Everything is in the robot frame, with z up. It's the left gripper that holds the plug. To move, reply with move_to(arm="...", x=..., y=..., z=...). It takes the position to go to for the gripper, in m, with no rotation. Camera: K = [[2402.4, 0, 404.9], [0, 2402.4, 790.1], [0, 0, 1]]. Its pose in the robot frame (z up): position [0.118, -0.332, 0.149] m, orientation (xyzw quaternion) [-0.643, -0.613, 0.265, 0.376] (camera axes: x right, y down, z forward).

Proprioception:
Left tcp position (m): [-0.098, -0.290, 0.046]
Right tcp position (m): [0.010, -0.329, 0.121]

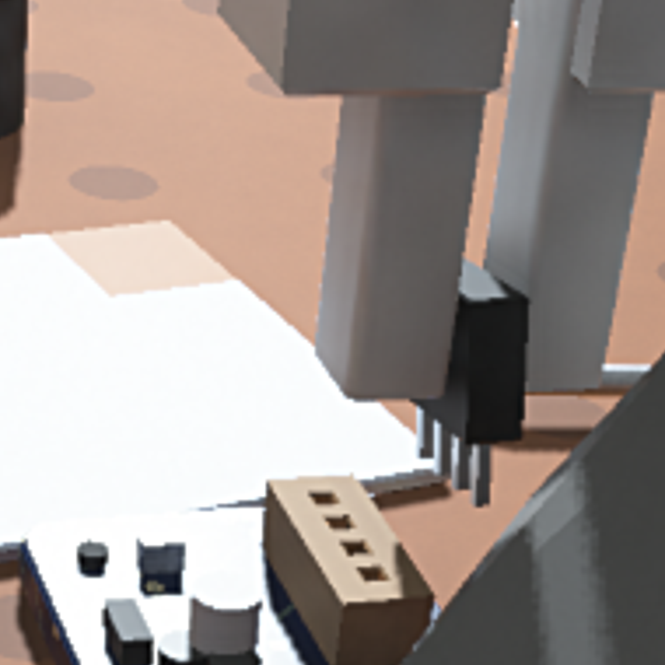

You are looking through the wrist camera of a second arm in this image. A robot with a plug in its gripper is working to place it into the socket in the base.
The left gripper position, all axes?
[-0.098, -0.290, 0.046]
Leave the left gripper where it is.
move_to(arm="left", x=-0.098, y=-0.290, z=0.046)
